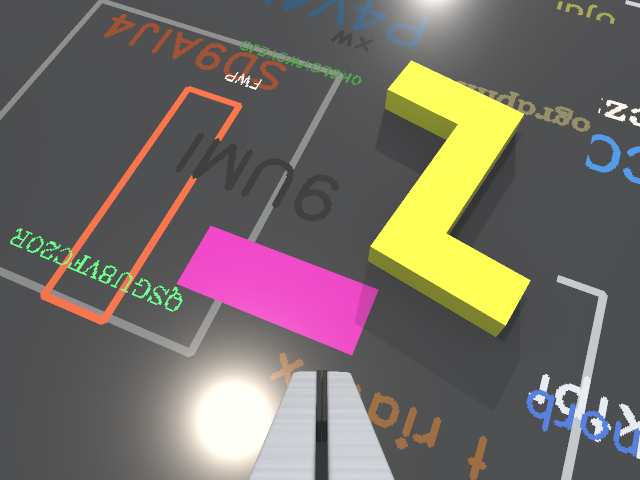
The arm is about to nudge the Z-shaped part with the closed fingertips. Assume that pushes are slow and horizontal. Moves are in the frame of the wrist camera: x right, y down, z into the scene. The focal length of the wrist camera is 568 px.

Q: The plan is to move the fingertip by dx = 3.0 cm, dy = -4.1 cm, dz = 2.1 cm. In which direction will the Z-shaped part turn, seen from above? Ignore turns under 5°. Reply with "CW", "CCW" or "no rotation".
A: no rotation

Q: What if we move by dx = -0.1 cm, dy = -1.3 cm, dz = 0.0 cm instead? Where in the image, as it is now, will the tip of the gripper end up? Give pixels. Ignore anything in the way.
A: (317, 332)
